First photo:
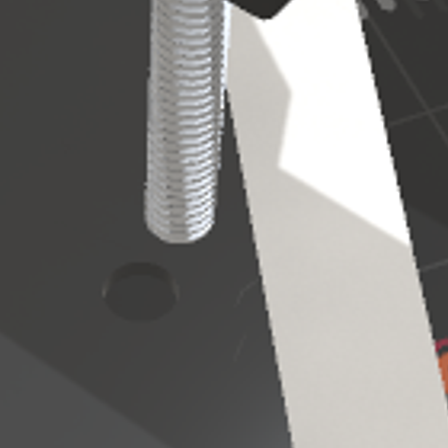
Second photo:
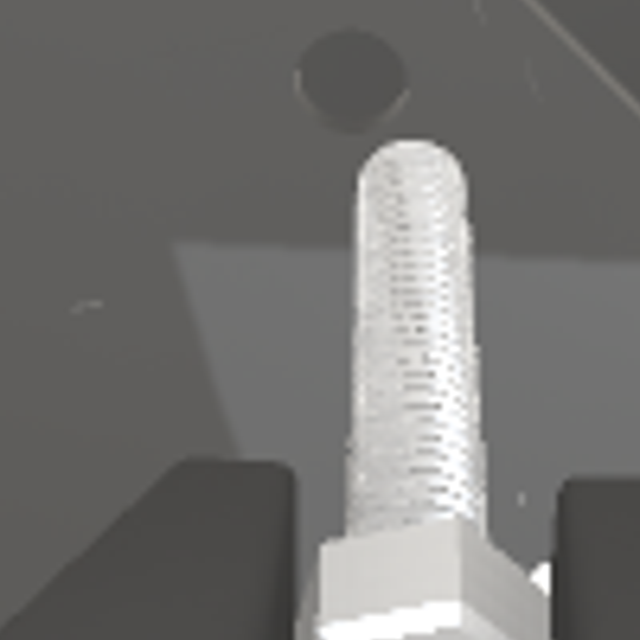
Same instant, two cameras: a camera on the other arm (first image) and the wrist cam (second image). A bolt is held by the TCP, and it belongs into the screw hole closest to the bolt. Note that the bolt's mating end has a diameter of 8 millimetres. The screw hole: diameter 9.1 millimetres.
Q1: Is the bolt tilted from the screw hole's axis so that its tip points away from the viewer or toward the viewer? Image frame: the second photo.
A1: Toward
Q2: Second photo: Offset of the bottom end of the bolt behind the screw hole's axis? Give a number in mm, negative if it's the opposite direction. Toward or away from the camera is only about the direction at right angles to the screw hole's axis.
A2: -1
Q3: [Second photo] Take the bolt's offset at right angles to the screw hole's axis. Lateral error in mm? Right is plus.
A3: 5 mm
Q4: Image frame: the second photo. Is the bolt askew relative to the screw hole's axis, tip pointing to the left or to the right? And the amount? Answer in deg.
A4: Left, 2°
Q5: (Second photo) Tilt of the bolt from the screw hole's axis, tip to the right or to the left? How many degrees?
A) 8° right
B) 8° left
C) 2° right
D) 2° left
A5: D
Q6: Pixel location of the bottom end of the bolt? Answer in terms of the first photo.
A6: [179, 217]
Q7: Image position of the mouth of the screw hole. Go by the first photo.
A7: [140, 291]
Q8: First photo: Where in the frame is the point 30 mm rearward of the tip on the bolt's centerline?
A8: [189, 40]
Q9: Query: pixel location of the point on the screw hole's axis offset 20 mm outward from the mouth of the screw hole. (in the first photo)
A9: [141, 183]
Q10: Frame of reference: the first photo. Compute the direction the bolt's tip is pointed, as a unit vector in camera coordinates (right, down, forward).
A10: [0.02, 0.47, 0.88]
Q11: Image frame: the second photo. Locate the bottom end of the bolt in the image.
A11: [411, 186]
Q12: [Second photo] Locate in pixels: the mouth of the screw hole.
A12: [351, 82]
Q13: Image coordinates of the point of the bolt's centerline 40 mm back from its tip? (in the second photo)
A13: [417, 532]
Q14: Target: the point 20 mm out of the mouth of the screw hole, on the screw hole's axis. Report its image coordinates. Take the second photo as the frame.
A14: [335, 198]
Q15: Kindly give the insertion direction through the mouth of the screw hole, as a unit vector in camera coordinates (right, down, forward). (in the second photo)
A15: [0.03, -0.51, 0.86]
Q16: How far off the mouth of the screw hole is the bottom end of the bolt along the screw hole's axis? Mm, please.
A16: 18 mm
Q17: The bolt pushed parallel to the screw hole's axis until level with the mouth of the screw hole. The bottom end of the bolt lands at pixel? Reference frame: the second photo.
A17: [418, 82]
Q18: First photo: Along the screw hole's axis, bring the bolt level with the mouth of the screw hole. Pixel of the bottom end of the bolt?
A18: [176, 313]
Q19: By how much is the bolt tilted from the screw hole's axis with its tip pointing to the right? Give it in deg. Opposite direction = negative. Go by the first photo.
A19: -1
